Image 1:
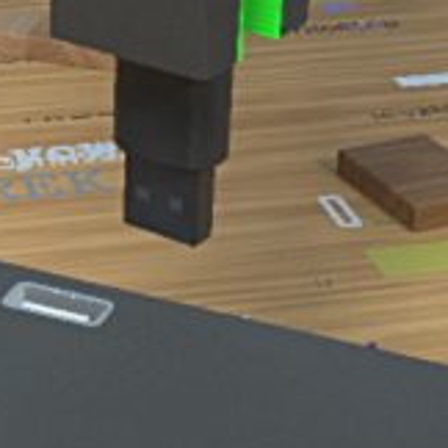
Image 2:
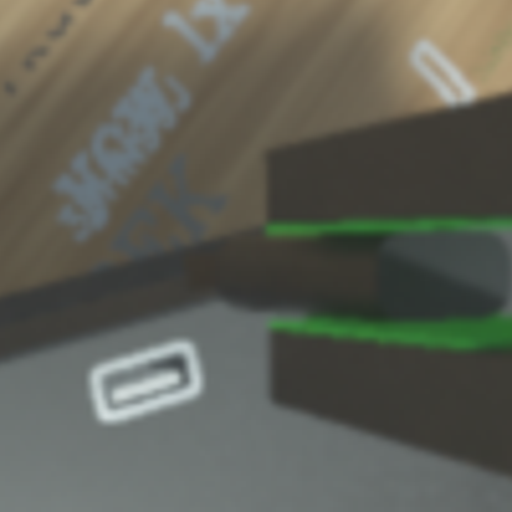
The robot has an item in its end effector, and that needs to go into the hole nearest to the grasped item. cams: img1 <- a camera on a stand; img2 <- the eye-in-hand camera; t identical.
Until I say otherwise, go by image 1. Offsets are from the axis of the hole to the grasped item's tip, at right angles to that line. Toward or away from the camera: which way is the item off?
Away from the camera

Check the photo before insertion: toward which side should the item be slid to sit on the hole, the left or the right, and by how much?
The left, 15 mm

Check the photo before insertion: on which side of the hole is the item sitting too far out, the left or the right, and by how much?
The right, 15 mm

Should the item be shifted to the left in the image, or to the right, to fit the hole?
It should be shifted to the left.

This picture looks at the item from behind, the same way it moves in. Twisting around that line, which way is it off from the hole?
Clockwise.

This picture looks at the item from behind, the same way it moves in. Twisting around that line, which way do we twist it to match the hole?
Counterclockwise.

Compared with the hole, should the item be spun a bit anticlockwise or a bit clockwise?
anticlockwise
